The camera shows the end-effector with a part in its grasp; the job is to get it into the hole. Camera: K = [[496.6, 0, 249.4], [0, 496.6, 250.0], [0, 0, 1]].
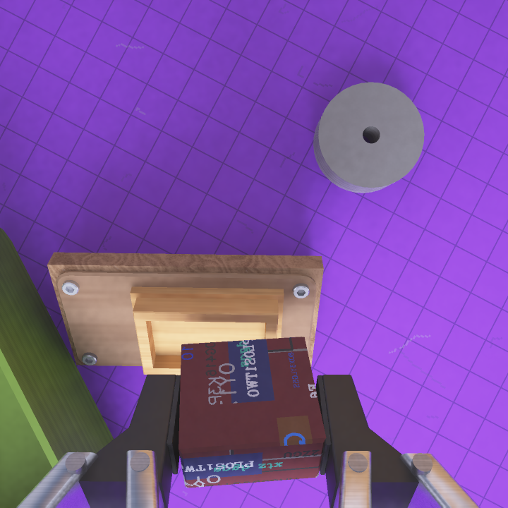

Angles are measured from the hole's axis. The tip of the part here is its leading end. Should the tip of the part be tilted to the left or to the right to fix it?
The tip should be tilted to the right.
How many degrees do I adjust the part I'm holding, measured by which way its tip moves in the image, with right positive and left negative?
6°
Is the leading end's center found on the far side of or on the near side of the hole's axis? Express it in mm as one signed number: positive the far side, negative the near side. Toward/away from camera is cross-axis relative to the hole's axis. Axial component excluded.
-11
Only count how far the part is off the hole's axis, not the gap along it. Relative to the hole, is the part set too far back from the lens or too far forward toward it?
Too far forward toward the lens, 11 mm.
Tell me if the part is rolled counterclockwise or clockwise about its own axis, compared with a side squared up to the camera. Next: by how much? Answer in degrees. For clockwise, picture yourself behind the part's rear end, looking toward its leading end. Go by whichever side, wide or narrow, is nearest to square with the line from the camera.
Clockwise, 3°
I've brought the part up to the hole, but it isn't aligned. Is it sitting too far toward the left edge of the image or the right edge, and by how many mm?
The right edge, 12 mm
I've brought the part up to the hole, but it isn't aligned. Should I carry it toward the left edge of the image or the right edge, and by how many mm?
The left edge, 12 mm
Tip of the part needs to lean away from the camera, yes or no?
Yes
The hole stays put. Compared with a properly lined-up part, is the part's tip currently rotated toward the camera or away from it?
The tip is rotated 4° toward the camera.
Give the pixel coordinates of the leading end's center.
(243, 359)
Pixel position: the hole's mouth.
(207, 346)
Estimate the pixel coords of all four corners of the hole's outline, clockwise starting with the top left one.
(145, 321), (266, 322), (264, 369), (153, 368)
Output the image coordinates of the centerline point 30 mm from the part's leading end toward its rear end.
(251, 451)
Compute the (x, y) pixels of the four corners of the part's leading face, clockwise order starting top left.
(184, 343), (301, 336), (297, 373), (189, 381)
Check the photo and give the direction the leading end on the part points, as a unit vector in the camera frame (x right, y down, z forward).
[-0.08, -0.64, 0.76]
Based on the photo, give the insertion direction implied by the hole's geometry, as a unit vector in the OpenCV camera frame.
[0.01, -0.59, 0.81]
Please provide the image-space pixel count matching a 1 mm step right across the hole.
2.9
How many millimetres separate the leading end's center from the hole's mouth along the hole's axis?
15 mm
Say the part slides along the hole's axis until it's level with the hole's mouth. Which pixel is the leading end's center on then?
(244, 325)
